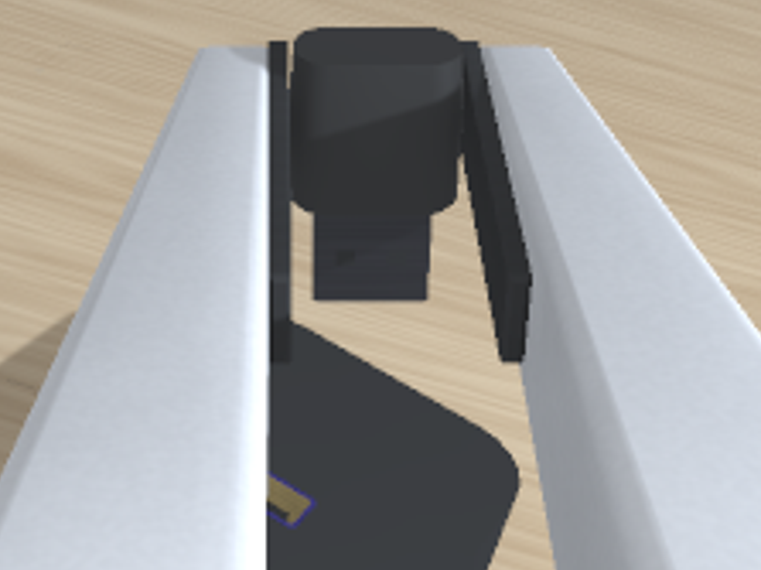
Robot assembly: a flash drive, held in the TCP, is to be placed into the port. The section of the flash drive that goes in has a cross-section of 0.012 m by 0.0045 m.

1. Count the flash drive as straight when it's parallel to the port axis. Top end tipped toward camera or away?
toward
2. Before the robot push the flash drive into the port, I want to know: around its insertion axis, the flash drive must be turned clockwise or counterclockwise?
Clockwise
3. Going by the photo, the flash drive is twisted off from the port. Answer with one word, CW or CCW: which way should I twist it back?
CW
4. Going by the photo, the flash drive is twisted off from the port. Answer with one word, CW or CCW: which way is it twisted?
CCW
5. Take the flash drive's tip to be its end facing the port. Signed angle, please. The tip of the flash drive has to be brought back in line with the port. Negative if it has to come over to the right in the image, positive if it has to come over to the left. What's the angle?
12°
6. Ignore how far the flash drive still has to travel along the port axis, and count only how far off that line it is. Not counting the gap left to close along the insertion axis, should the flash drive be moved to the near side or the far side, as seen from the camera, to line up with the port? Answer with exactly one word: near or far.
near
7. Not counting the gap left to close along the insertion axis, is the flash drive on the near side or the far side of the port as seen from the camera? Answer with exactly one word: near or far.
far
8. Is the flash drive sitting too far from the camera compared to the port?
Yes
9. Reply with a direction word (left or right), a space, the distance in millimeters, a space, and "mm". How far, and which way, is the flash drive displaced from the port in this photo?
right 5.7 mm
